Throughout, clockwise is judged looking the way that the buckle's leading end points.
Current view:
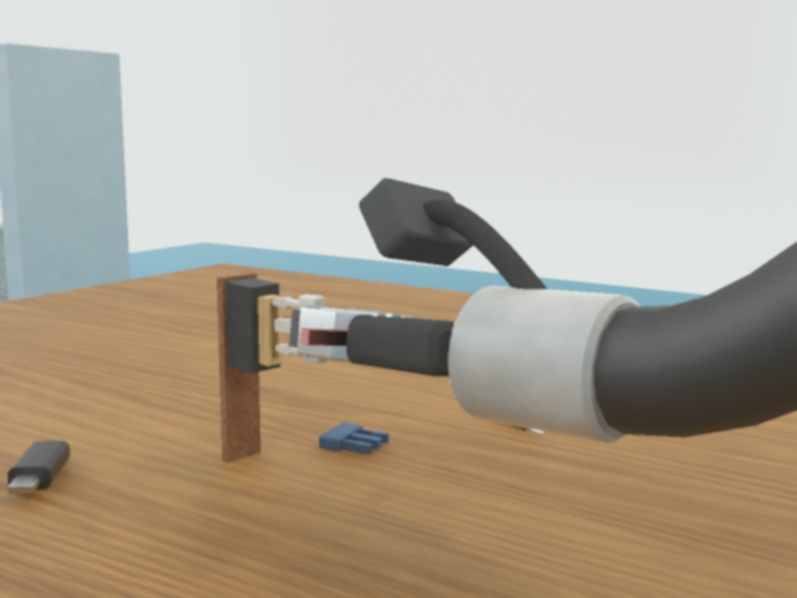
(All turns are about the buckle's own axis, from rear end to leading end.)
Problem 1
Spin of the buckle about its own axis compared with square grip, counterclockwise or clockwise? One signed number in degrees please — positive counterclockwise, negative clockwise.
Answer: 11.5
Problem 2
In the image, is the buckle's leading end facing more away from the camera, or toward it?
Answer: Away
